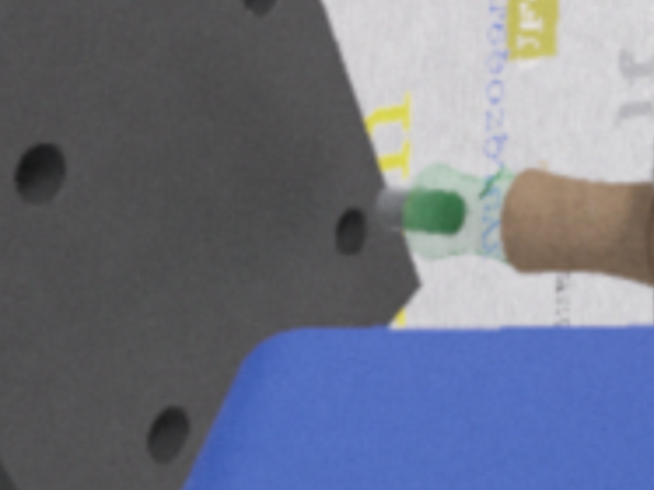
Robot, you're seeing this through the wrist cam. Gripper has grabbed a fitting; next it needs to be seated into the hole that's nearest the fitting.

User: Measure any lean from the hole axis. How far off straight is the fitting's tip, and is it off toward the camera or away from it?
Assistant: 2.1°, away from the camera
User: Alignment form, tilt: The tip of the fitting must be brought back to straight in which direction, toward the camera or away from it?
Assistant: The tip must be brought back 2.1° toward the camera.
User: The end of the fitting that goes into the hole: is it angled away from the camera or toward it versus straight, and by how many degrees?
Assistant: Away from the camera, 2.1°
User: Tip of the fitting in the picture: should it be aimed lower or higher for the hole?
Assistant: higher
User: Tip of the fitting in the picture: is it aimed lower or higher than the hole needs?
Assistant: lower
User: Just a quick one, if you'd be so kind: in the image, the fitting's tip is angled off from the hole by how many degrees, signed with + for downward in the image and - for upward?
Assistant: +2.6°
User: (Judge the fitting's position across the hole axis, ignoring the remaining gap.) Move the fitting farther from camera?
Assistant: Yes
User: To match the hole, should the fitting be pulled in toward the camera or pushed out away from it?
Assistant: Pushed out
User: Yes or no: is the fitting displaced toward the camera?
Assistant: Yes
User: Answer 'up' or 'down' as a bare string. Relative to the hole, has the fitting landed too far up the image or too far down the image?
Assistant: up
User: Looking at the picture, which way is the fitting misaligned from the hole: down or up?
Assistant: Up
